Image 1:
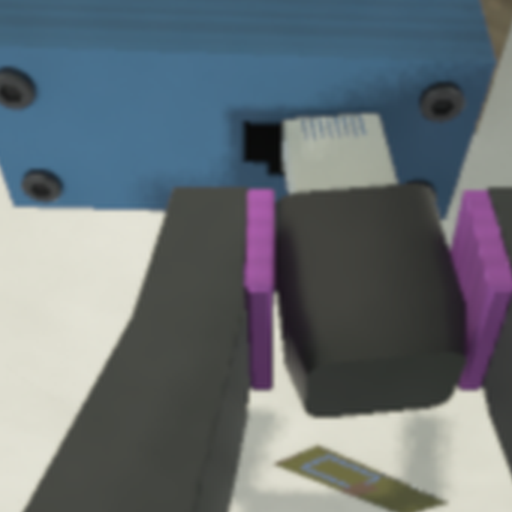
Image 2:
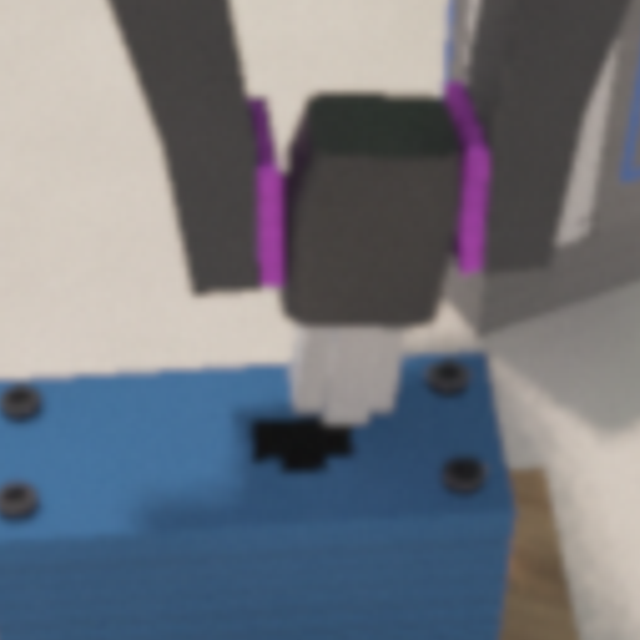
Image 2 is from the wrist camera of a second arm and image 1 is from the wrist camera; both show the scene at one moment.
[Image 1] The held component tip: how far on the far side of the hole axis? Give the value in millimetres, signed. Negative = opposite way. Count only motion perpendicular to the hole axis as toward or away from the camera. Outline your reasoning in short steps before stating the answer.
Image 1: tip at (329, 136), hole at (289, 144)
Image 2: tip at (339, 393), hole at (301, 438)
Let g be the gap along the axis, d the offset away from image 1's camera, and s the offset to the right in image 1
s ≈ 5.2 mm
In image 1 it looks -0.9 mm out along the axis: 0.68 g + 0.74 d - 0.03 s = -0.9
In image 2 it looks 5.2 mm out along the axis: 0.72 g - 0.68 d + 0.1 s = 5.2
Solving: g = 3.0 mm, d = -3.7 mm
Answer: -3.7

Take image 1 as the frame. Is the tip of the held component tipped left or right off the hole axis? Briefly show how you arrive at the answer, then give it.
Tip at (329, 136)
30 mm back along its center line: (371, 334)
If it were straight, that would be at (339, 335)
The difference has a component of 31.9 px right
At about 9.76 px/mm, that's 31.9 / 9.76 = 3.3 mm
Its back end leans asin(3.3 / 30) = 6° that way, so its tip points left
Answer: Left

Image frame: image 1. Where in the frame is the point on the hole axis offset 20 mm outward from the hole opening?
(289, 261)

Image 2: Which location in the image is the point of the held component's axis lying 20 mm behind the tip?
(361, 255)

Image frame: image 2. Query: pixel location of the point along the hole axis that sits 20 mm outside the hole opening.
(300, 304)

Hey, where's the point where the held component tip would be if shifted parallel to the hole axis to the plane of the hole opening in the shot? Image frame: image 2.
(339, 411)

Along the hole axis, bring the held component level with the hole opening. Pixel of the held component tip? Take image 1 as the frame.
(328, 120)
